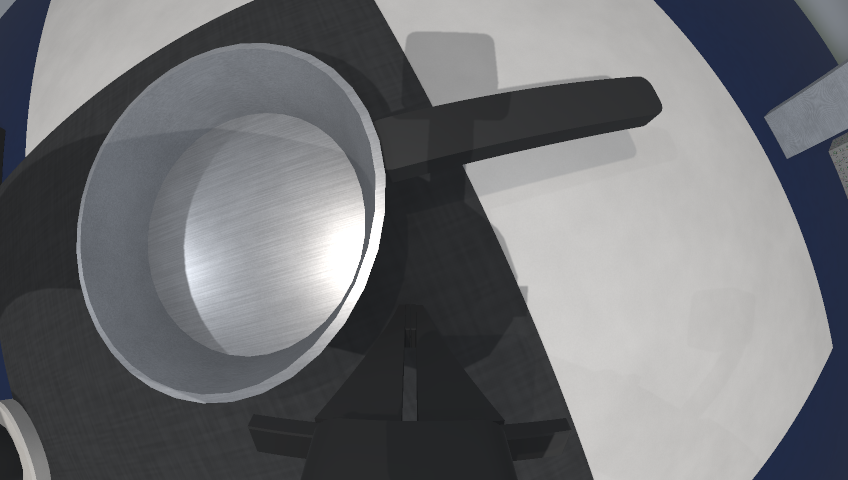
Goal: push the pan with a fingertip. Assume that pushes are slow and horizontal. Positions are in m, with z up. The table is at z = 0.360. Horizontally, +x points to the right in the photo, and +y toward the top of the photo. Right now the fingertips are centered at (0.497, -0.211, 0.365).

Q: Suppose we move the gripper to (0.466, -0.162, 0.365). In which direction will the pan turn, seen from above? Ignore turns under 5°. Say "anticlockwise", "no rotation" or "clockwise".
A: anticlockwise

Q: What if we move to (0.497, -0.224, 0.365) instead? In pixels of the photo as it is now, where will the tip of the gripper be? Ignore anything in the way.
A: (410, 340)
